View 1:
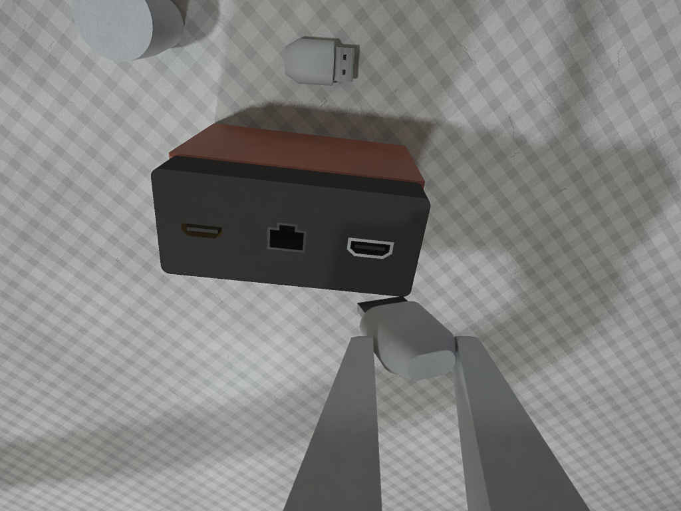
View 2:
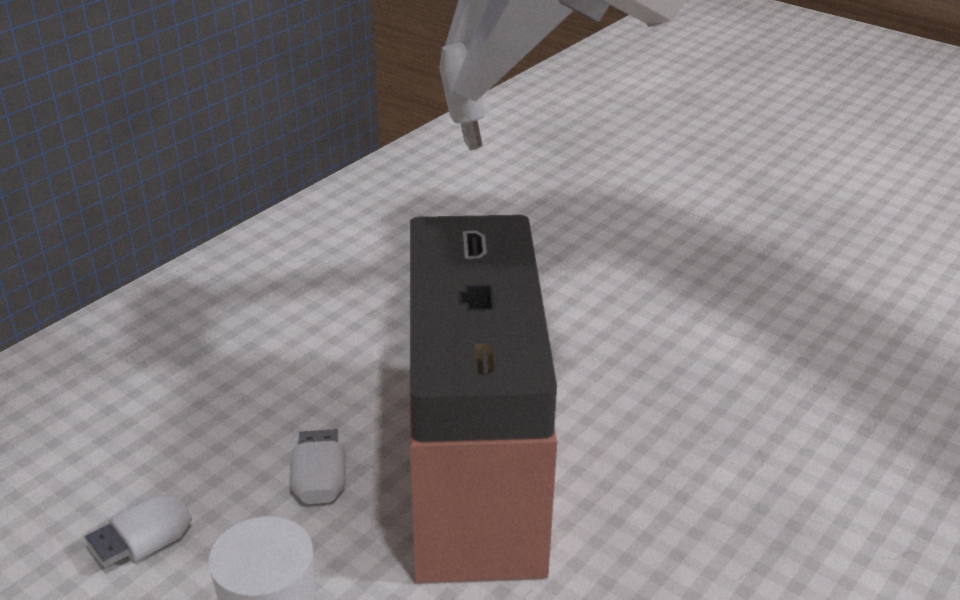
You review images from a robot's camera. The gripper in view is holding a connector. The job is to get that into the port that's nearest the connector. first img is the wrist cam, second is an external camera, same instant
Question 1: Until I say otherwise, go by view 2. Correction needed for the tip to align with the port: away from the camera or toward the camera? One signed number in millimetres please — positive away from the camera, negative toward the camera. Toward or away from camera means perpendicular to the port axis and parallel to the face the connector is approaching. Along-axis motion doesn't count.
-1
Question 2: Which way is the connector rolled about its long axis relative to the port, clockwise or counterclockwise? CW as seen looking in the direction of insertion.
Counterclockwise
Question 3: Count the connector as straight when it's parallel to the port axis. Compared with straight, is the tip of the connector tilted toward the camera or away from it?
The tip is tilted 15.3° toward the camera.
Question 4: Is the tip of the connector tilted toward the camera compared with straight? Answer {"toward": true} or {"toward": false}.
{"toward": true}
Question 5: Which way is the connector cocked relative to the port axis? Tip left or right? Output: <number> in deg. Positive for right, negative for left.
+12.1
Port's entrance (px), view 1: [369, 248]
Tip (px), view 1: [379, 306]
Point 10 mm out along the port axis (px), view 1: [371, 262]
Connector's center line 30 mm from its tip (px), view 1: [429, 362]
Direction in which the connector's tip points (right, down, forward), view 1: [-0.28, -0.30, 0.91]
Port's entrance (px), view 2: [474, 244]
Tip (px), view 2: [473, 144]
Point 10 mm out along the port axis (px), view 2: [475, 218]
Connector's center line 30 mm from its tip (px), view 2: [453, 50]
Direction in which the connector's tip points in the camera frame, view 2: [0.20, 0.92, 0.34]
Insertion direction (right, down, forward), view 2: [-0.01, 0.81, 0.58]
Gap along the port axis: 37 mm
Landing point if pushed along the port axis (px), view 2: [473, 243]
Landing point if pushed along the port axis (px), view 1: [372, 248]
